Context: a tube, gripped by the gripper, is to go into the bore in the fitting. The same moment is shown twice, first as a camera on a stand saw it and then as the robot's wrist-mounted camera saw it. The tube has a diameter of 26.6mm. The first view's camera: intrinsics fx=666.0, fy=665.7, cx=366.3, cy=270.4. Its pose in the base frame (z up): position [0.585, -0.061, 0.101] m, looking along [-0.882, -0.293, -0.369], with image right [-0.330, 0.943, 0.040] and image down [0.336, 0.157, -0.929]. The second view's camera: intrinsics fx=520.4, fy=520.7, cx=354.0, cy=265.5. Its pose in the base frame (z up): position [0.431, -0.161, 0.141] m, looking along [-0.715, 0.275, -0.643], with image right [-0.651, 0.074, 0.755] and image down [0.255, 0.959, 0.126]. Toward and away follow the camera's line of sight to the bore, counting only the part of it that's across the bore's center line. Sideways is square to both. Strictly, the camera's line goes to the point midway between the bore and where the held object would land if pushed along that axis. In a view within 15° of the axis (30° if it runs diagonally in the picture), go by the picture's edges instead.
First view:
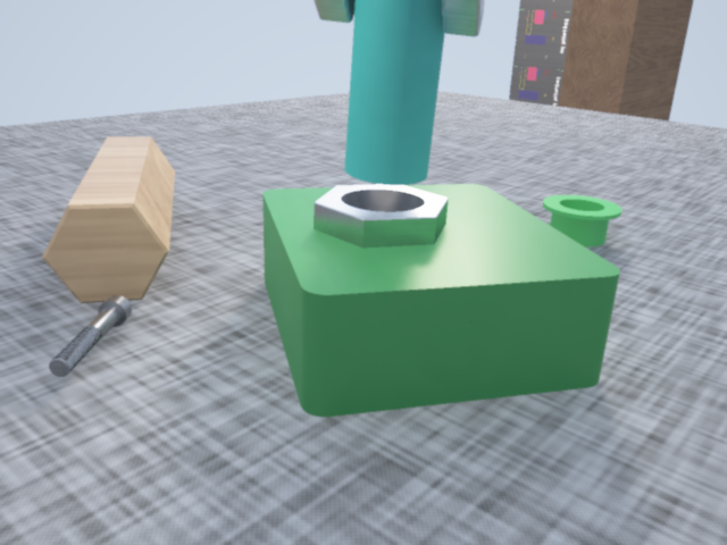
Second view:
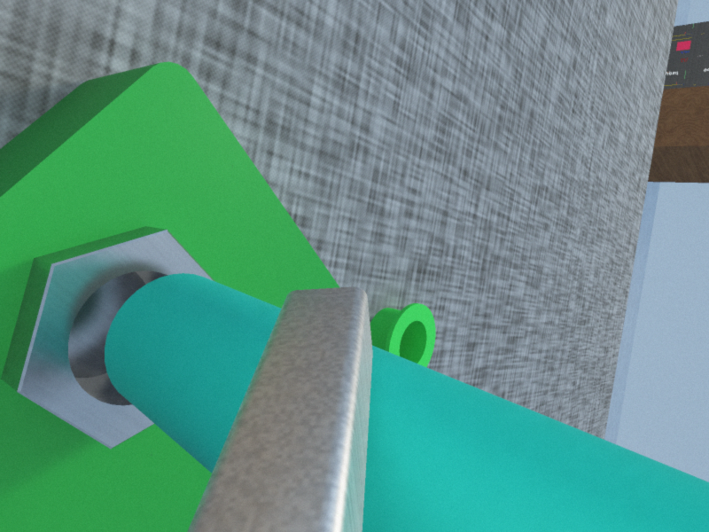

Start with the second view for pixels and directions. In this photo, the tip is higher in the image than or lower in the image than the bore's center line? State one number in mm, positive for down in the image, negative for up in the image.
-2.1
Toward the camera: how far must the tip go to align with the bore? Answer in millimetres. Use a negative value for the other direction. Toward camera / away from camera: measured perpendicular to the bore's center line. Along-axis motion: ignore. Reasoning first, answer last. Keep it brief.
The second view: tip at (175, 340), bore at (140, 338)
The first view: tip at (385, 171), bore at (382, 199)
Let g be the gap along the axis, d the offset away from the second view's camera, and s the offset downward in the second view
s ≈ -2.1 mm
In the second view it looks 5.9 mm out along the axis: 0.51 g + 0.86 d + 0.02 s = 5.9
In the first view it looks 9.0 mm out along the axis: 0.96 g + 0.14 d - 0.23 s = 9.0
Solving: g = 8.6 mm, d = 1.8 mm
Final answer: 1.8
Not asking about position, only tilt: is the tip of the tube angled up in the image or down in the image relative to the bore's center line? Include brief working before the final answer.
Tip at (175, 340)
50 mm back along its center line: (366, 456)
If it were straight, that would be at (380, 424)
The difference has a component of 34.4 px down in the image
At about 8.07 px/mm, that's 34.4 / 8.07 = 4.3 mm
Its rear end leans asin(4.3 / 50) = 5° that way, so its tip points up in the image
Final answer: up
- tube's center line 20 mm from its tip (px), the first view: (391, 108)
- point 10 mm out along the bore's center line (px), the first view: (384, 169)
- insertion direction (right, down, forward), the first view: [-0.04, 0.93, 0.37]
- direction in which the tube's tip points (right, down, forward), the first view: [-0.08, 0.90, 0.44]
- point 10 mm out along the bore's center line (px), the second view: (166, 349)
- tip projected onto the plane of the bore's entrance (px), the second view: (153, 331)
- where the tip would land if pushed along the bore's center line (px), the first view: (384, 197)
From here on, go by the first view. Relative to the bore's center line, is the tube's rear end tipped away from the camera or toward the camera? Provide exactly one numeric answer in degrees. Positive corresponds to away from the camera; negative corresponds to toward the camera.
-4
